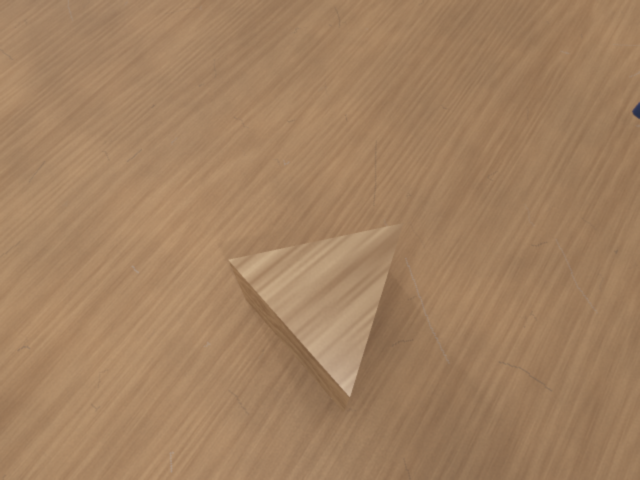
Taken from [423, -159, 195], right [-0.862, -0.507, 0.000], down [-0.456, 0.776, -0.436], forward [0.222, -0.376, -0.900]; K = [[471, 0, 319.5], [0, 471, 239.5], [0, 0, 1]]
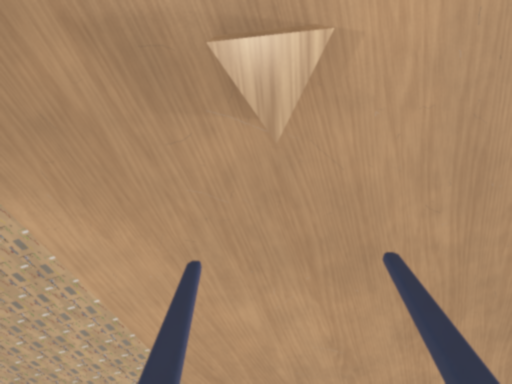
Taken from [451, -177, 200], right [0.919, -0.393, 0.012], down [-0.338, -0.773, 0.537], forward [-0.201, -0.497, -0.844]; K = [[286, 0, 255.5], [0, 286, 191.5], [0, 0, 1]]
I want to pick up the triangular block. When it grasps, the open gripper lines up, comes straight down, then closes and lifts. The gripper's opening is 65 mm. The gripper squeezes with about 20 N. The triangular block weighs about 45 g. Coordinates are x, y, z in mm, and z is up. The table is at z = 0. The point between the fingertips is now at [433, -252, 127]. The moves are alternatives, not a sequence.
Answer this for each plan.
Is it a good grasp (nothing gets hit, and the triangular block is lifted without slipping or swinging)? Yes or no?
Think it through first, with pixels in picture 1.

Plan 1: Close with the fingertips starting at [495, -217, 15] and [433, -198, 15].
Open fingertips: [243, 241] and [350, 354]
Their height above the table: 15 mm
Way in: a finger hits the triangular block at [353, 337].
Answer: No

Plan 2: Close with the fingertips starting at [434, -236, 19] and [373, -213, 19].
Open fingertips: [393, 269] and [518, 401]
Their height above the table: 19 mm
Way in: a finger hits the triangular block at [399, 234].
Answer: No
